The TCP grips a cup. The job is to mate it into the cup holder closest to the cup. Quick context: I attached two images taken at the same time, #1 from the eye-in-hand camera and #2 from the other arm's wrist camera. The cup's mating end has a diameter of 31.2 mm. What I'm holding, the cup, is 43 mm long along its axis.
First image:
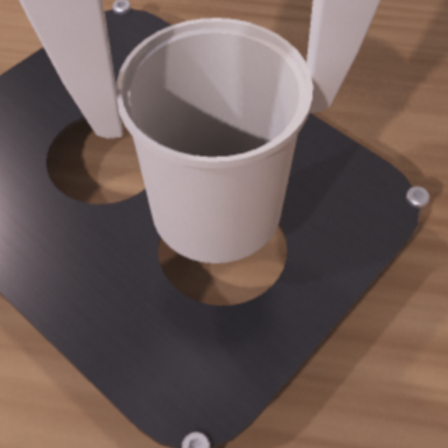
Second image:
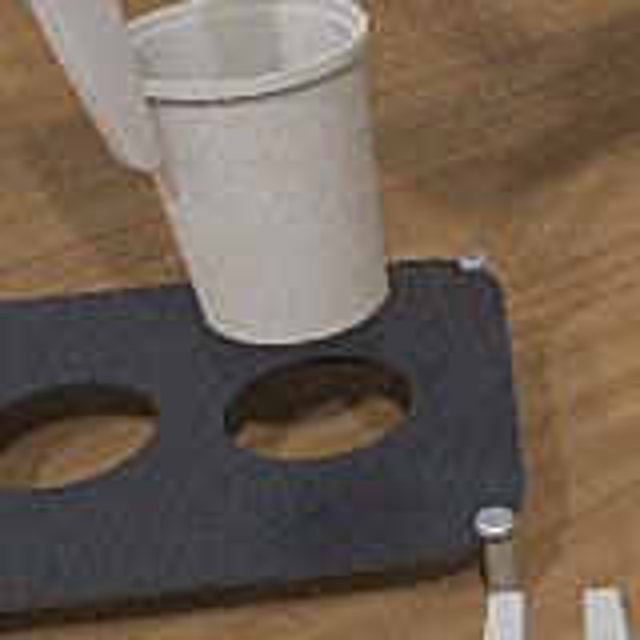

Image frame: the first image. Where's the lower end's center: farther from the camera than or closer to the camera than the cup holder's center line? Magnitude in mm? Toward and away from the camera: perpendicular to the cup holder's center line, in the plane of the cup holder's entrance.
3.3 mm closer
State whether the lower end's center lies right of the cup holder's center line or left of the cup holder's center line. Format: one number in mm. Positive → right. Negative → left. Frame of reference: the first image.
-1.4
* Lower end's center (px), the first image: (216, 206)
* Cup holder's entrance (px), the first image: (222, 246)
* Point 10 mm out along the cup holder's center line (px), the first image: (222, 225)
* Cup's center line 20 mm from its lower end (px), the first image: (215, 155)
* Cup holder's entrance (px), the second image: (318, 404)
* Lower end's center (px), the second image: (296, 296)
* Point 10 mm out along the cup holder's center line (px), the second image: (307, 357)
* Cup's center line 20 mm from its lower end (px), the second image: (270, 184)
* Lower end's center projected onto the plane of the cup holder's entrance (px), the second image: (324, 413)
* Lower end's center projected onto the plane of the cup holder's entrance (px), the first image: (217, 257)
